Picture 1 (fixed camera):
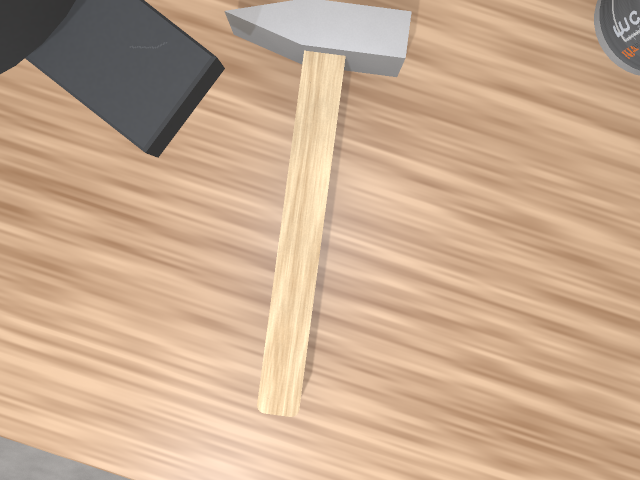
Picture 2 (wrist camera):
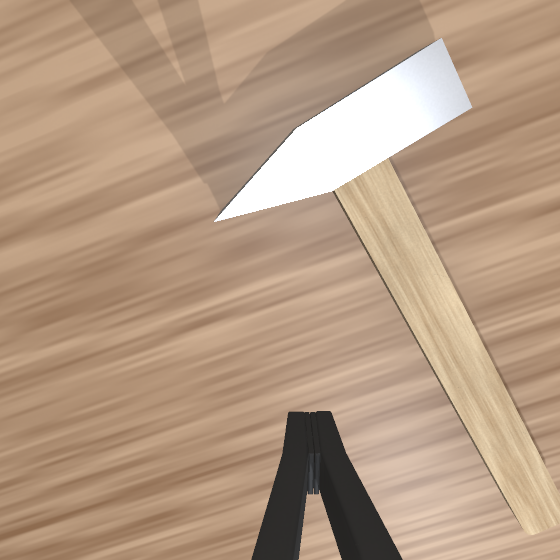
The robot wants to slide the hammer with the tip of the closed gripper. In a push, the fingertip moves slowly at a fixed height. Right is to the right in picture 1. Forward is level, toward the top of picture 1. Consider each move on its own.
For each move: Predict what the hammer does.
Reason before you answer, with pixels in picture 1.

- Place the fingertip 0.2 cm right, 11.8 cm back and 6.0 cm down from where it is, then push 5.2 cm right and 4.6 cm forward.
Center of mass: (330, 59)
Path: (214, 355) to (311, 270)
Looking along the push, its line passes 8.0 cm right of the center of mass.
Pushing on the right turns it counterclockwise.
Answer: It slides, and turns counterclockwise by about 15° (seen from above).

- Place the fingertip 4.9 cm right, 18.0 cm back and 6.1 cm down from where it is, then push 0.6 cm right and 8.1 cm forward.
Center of mass: (330, 59)
Path: (301, 470) to (312, 320)
Looking along the push, its line passes 0.1 cm right of the center of mass.
That leaves almost no lever to turn it.
Answer: It slides along with almost no turn.

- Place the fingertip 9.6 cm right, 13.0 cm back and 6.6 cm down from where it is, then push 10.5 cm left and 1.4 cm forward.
Center of mass: (330, 59)
Path: (387, 374) to (198, 349)
Looking along the push, its line passes 16.7 cm left of the center of mass.
Pushing on the left turns it clockwise.
Answer: It slides, and turns clockwise by about 20° (seen from above).

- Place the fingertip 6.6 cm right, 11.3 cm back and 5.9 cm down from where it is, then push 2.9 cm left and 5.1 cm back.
Center of mass: (330, 59)
Path: (333, 346) to (279, 442)
Looking along the push, its line passes 7.9 cm left of the center of mass.
The fingertip meets that side 68° from head-on, so it slides along it, and the force ends up near the center of mass.
Answer: It slides along with almost no turn.
